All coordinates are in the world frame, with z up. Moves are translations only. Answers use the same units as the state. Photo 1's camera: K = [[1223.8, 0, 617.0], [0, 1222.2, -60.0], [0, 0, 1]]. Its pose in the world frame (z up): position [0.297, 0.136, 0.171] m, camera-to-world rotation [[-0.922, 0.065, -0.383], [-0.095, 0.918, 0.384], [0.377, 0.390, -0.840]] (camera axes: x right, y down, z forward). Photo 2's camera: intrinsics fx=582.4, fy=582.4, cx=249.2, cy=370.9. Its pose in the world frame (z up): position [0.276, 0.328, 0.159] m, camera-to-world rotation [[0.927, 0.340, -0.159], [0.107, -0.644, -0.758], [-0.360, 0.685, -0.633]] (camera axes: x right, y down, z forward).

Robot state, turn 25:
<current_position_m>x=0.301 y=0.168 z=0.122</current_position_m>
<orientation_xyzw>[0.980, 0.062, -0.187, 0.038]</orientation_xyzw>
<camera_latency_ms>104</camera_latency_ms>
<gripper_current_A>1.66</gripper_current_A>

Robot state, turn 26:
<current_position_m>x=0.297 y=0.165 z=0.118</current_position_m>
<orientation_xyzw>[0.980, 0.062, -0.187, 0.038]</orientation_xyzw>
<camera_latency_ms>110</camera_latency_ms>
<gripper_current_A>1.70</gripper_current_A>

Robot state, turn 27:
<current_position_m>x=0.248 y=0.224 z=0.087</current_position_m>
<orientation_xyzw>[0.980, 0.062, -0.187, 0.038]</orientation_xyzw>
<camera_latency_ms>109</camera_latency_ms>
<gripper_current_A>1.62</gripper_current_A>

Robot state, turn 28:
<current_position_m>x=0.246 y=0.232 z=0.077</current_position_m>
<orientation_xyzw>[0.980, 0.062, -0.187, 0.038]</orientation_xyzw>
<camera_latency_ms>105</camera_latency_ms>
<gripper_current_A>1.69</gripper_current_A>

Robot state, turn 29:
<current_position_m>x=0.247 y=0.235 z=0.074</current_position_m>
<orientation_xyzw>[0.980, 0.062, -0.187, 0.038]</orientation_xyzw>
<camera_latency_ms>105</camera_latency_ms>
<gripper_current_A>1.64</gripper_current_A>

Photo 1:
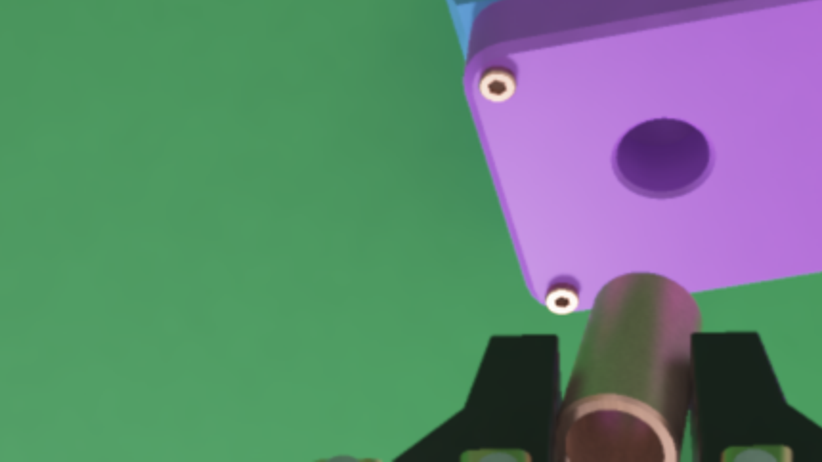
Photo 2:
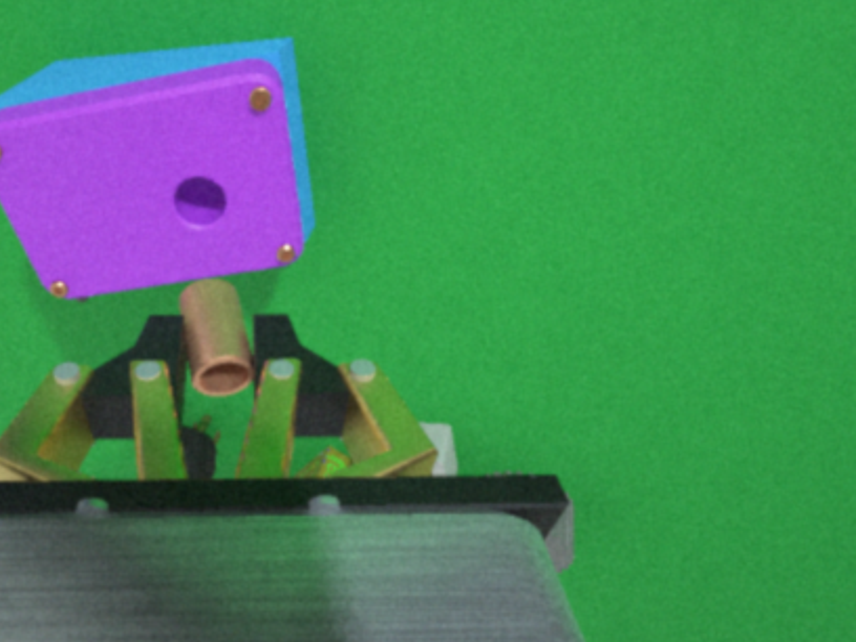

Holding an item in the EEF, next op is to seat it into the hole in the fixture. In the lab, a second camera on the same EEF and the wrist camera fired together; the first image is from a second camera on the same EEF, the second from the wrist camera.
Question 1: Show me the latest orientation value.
[0.980, 0.062, -0.187, 0.038]

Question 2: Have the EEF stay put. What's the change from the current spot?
x=0.000 y=0.000 z=0.000

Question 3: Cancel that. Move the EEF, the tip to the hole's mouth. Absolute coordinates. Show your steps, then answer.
Now at x=0.247 y=0.235 z=0.074
Move by x=-0.017 y=0.001 z=-0.033
x: 0.247 - 0.017 = 0.230
y: 0.235 + 0.001 = 0.236
z: 0.074 - 0.033 = 0.041
=> x=0.230 y=0.236 z=0.041

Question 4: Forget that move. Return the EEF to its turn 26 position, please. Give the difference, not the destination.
x=0.050 y=-0.070 z=0.044
